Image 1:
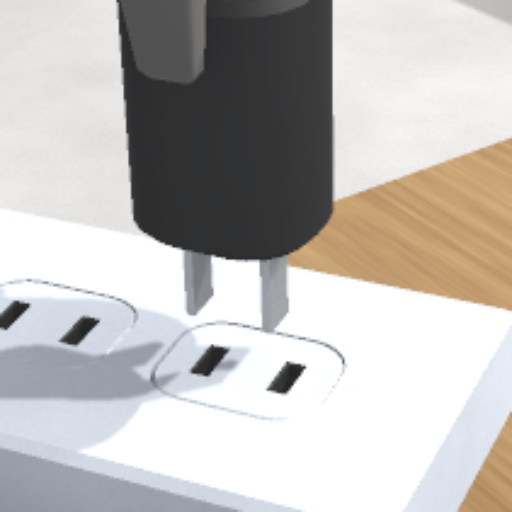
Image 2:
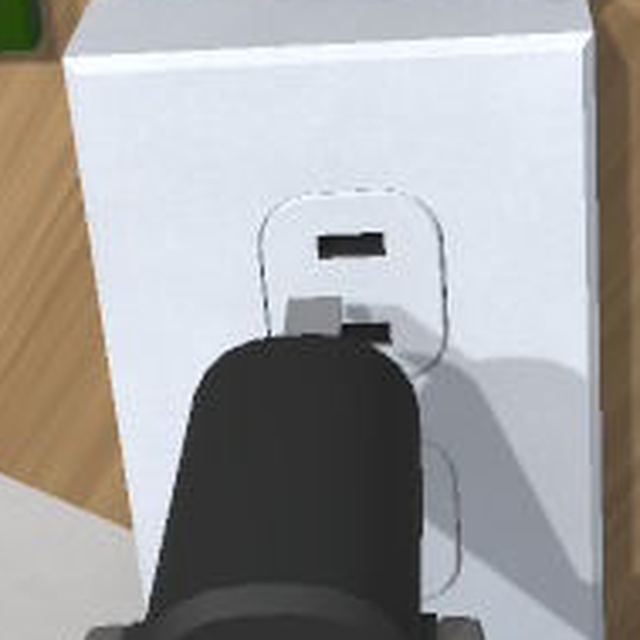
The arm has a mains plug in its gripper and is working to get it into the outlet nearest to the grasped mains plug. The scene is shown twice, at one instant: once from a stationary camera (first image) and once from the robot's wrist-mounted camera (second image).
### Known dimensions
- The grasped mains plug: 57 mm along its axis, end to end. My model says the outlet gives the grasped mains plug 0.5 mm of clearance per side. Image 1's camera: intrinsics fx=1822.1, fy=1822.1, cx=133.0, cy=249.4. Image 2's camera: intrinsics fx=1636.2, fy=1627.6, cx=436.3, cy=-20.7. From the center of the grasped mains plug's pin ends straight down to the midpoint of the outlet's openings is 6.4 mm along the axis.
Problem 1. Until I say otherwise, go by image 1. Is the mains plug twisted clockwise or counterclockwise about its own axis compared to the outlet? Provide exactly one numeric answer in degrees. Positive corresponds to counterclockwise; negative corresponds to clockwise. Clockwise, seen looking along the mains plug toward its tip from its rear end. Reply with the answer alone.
-1.3
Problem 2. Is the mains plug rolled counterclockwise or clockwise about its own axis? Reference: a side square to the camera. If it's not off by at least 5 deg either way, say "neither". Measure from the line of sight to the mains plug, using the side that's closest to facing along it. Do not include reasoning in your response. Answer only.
clockwise
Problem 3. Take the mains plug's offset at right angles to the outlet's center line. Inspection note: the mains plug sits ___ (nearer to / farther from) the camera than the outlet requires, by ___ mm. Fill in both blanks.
Farther from, 5.3 mm
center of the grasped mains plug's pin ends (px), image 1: (237, 315)
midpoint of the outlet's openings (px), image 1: (247, 369)
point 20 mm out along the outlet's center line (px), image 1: (243, 256)
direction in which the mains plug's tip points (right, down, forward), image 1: [0.06, 0.86, 0.51]
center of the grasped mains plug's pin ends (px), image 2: (318, 346)
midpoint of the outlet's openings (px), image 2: (354, 290)
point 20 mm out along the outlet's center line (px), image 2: (347, 391)
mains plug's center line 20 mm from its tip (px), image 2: (307, 455)
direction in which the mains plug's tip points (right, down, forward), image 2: [-0.01, -0.38, 0.93]
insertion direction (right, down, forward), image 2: [-0.01, -0.38, 0.93]
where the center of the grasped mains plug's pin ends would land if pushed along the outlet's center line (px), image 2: (321, 315)
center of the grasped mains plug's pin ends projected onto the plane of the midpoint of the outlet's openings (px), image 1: (238, 350)
